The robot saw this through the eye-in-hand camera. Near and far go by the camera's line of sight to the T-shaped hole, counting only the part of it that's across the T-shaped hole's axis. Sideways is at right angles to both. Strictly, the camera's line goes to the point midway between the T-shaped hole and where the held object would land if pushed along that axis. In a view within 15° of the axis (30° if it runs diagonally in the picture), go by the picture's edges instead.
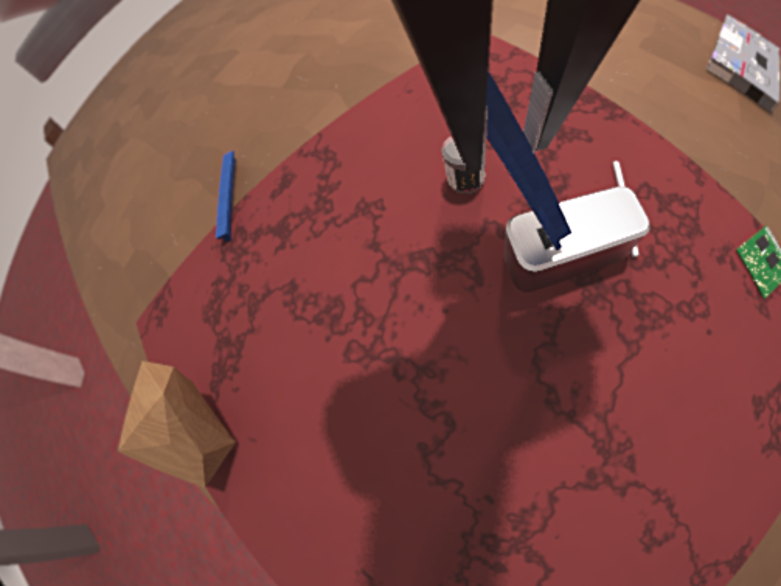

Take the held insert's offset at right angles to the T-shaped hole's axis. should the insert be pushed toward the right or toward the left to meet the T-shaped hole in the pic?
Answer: toward the left
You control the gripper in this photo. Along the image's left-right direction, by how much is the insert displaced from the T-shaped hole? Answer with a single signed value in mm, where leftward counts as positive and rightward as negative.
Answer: -4.1 mm
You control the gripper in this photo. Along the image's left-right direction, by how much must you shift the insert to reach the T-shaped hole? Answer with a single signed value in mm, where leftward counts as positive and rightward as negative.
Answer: +4.1 mm
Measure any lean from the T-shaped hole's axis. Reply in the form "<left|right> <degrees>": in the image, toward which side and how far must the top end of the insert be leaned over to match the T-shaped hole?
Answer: right 26
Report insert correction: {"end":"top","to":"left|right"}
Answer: {"end":"top","to":"right"}
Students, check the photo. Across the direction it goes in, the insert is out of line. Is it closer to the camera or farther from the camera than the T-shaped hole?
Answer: Closer
